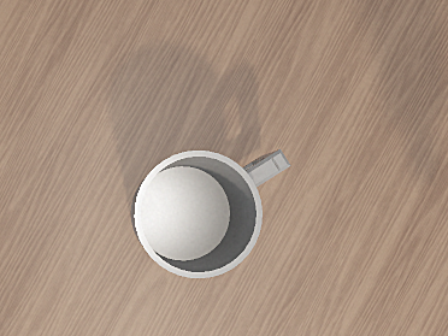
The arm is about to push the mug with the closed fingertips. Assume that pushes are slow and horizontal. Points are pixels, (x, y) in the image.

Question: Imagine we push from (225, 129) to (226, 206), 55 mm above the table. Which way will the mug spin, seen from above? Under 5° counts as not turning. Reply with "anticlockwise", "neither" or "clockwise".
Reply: clockwise
